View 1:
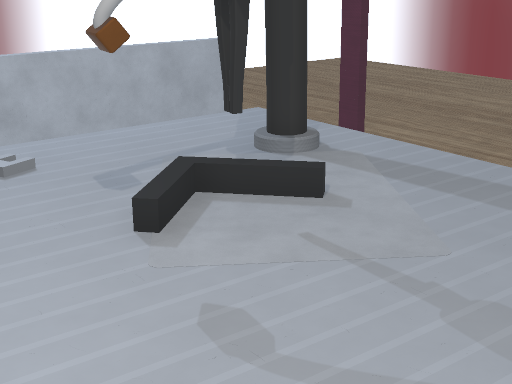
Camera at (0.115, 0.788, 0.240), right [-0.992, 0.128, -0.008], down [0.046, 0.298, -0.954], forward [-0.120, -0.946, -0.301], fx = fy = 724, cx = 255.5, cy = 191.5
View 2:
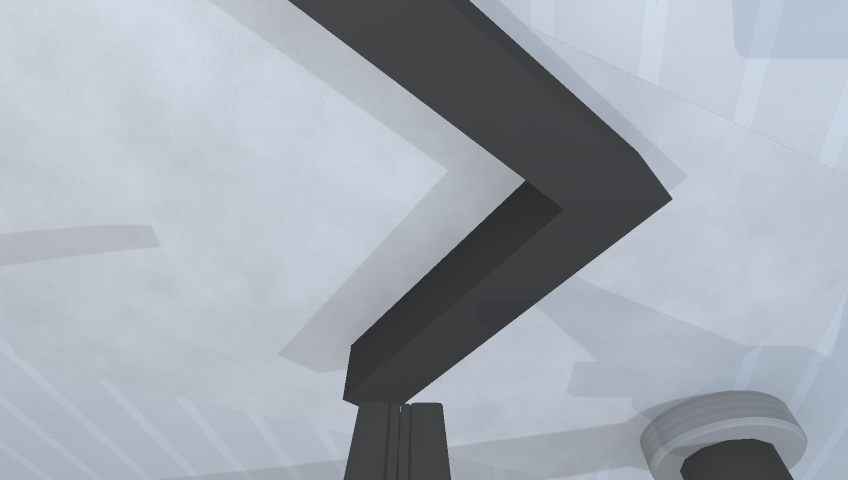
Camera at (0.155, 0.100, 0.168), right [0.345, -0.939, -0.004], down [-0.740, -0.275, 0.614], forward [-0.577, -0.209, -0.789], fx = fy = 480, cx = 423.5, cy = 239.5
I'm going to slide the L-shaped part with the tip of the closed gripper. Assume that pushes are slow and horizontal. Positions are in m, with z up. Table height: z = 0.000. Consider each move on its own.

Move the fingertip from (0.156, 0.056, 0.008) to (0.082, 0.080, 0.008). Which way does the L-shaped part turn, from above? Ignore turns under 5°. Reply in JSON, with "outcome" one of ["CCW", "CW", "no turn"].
{"outcome": "CCW"}

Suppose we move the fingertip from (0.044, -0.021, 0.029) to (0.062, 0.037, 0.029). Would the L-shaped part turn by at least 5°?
No

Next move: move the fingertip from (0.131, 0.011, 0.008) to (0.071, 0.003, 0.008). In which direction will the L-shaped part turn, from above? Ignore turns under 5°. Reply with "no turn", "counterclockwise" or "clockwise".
clockwise

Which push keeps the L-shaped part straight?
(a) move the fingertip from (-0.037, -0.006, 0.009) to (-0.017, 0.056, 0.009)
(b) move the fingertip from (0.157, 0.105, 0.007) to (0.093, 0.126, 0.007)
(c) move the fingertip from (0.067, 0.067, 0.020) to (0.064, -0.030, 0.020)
(c)

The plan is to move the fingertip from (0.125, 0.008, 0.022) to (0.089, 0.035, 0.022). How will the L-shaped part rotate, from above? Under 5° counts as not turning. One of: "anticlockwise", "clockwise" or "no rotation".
no rotation
